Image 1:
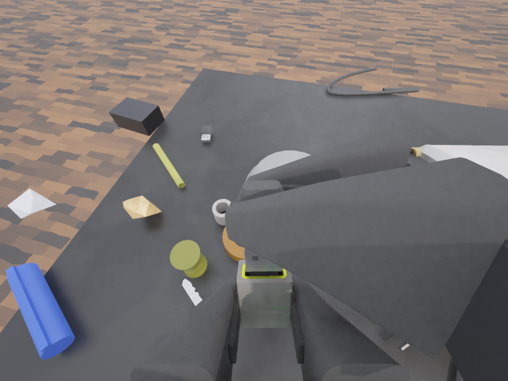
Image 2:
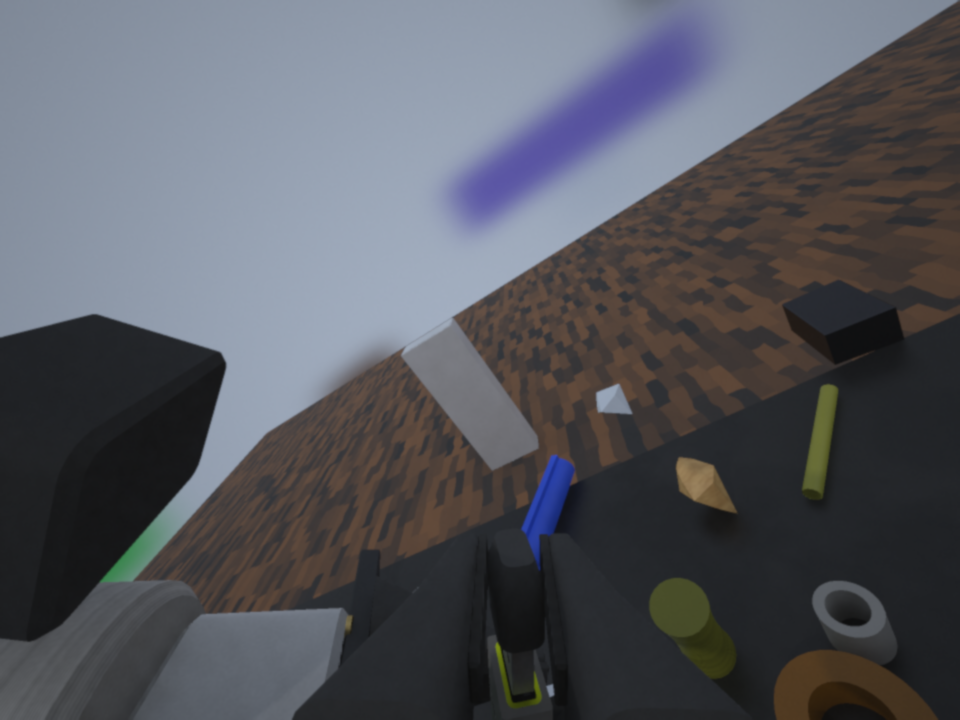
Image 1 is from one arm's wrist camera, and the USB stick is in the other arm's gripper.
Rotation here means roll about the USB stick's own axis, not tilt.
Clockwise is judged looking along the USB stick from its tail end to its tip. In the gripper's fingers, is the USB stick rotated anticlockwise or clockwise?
Anticlockwise
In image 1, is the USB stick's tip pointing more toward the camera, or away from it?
Away
